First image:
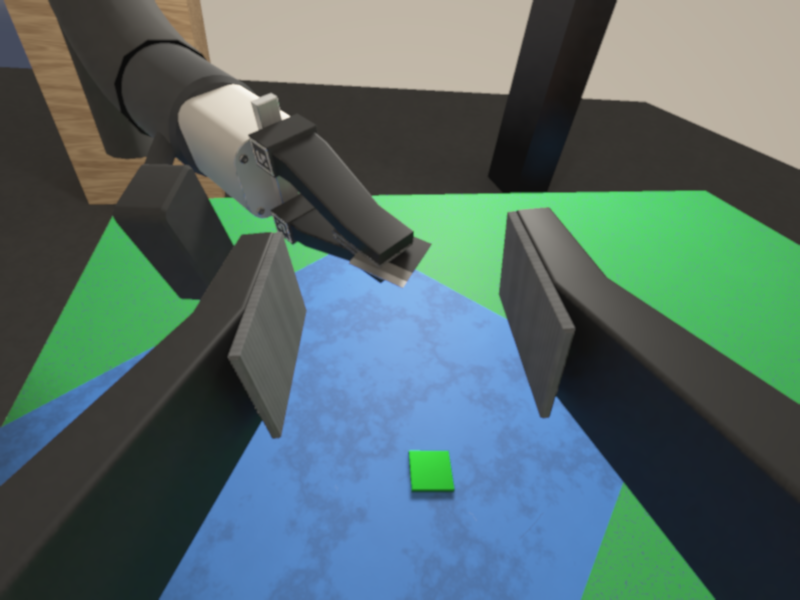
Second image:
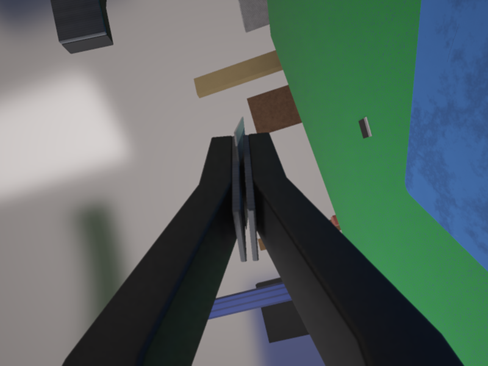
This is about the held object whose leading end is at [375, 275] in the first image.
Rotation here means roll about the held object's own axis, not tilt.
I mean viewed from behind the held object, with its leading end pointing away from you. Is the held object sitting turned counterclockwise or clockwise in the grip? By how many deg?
5 degrees counterclockwise

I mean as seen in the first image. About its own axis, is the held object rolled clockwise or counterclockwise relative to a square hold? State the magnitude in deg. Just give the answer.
5 degrees clockwise

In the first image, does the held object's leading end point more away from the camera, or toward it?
Toward

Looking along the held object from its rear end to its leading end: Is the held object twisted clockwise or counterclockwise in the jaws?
Counterclockwise
